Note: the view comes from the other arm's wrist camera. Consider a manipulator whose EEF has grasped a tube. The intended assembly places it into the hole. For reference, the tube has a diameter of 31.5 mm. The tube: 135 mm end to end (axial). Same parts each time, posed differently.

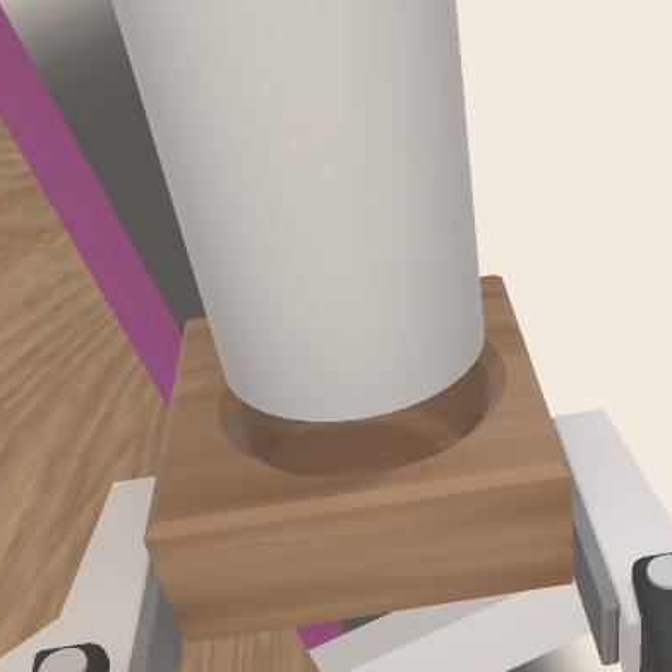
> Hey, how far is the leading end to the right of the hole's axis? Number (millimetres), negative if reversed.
0.0

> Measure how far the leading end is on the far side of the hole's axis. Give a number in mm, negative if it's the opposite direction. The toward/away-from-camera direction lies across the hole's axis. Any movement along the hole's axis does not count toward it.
0.0
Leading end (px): (354, 344)
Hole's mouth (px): (362, 385)

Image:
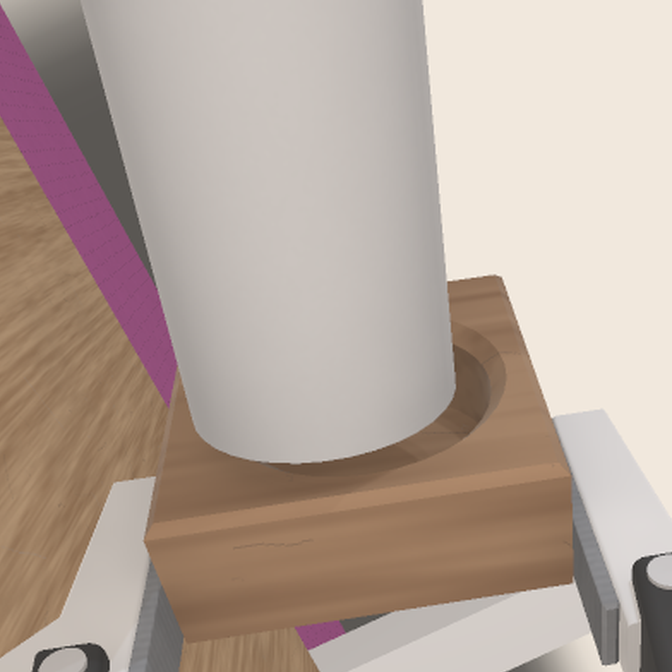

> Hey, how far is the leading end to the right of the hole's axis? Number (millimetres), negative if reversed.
-4.6

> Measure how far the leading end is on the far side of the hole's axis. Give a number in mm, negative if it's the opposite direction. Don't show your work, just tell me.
-3.4
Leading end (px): (325, 393)
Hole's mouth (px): (362, 385)

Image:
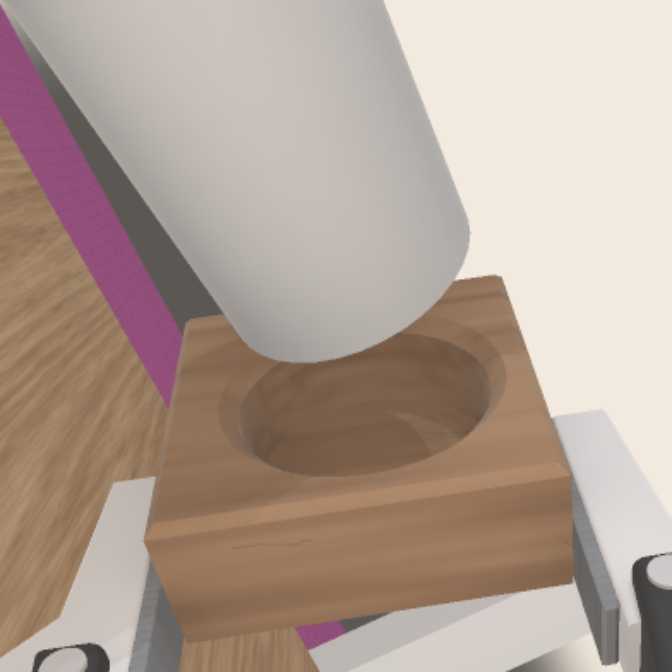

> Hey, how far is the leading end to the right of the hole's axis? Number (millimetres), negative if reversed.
1.0

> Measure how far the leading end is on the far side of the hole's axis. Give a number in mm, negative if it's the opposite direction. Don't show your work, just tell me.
8.2
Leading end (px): (348, 266)
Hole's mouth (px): (362, 385)

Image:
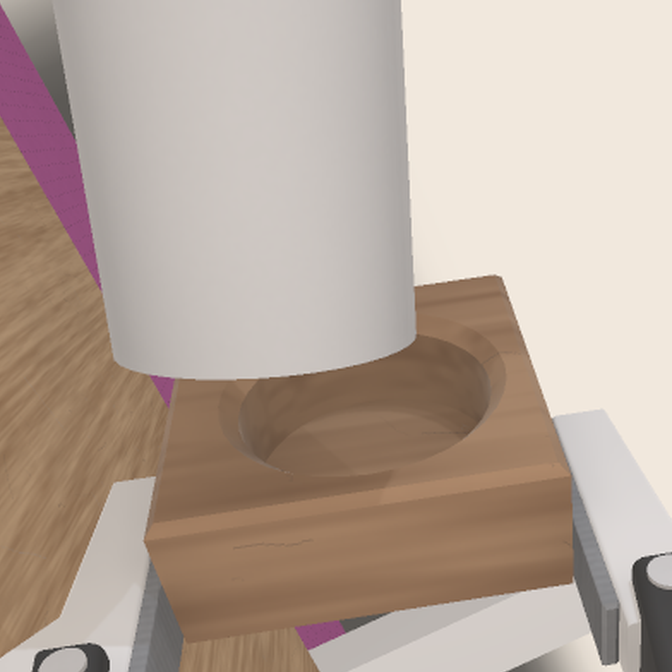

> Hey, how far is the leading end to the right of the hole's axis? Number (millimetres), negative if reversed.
-9.3

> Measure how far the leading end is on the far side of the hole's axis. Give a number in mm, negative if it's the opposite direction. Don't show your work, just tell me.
-9.5
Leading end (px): (268, 340)
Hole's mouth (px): (362, 385)

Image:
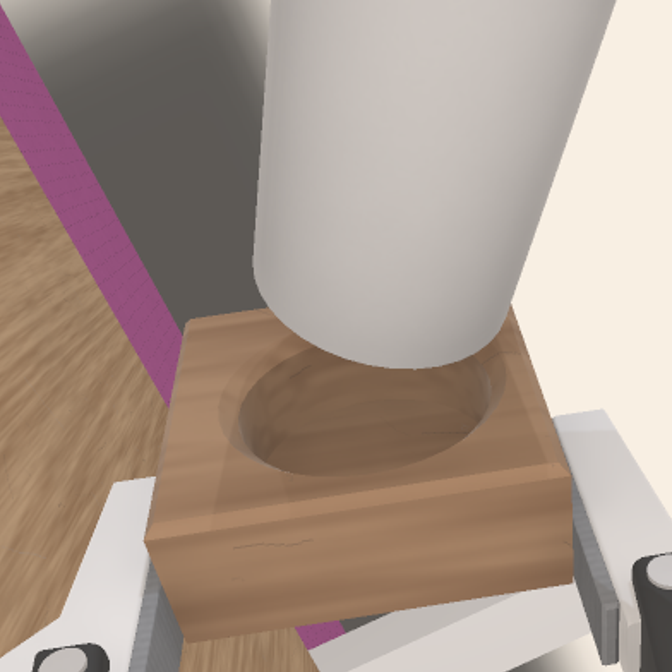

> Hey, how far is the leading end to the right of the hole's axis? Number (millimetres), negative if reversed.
5.0

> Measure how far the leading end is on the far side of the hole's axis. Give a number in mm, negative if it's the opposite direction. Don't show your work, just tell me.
6.5
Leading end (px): (384, 276)
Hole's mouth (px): (362, 385)

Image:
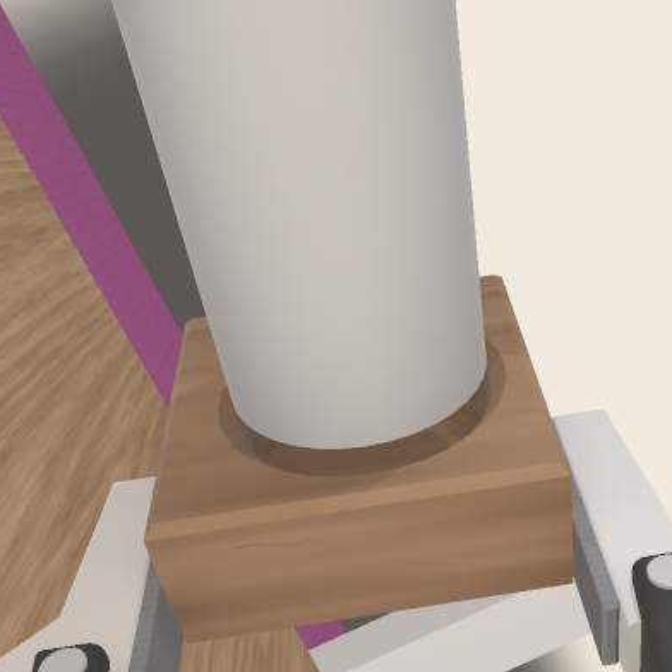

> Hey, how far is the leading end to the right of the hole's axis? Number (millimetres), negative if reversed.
0.0

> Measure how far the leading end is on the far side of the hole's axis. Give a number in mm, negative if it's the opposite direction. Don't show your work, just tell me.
0.0
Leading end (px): (358, 370)
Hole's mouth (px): (362, 385)

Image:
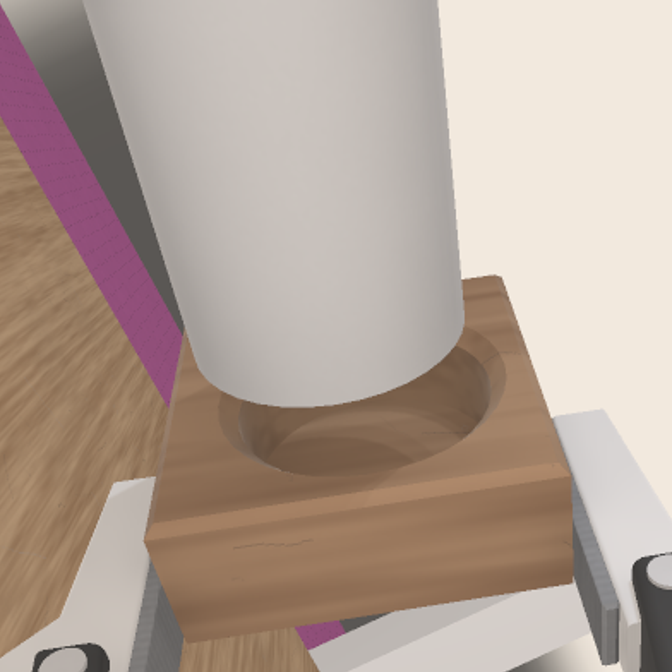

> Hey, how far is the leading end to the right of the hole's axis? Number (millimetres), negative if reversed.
-2.4

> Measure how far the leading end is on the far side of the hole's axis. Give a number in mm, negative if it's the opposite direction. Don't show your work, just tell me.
-1.7
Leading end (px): (329, 326)
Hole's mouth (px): (362, 385)
